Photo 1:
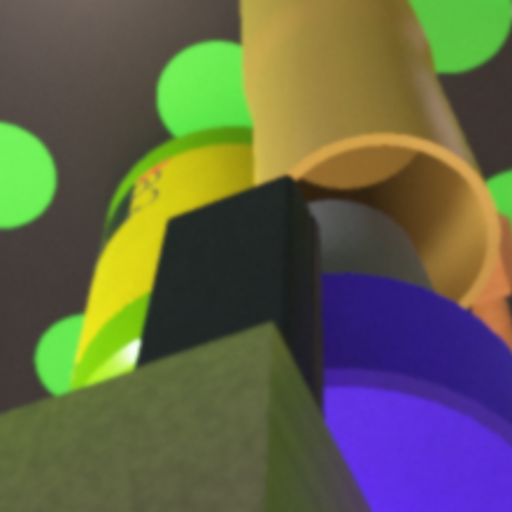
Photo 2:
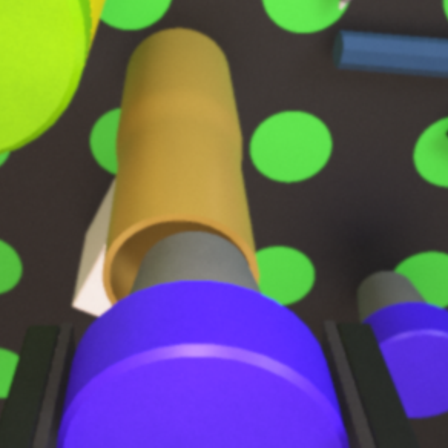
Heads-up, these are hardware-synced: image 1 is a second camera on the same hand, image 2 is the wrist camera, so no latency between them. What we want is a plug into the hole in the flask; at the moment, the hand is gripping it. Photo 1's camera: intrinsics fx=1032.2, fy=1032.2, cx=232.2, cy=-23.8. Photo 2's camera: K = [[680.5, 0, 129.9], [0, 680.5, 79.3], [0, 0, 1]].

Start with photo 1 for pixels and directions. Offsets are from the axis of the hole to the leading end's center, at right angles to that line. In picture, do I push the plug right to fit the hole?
Yes
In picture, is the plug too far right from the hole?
No
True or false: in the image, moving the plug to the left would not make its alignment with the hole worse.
False
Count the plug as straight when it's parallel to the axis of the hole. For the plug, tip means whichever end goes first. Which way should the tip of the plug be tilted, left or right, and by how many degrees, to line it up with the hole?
Left, 4 degrees
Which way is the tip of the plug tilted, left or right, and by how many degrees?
Right, 4 degrees
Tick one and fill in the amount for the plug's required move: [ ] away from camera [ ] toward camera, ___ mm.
Away from camera, 1.5 mm
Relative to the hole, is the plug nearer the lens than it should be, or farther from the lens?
Nearer
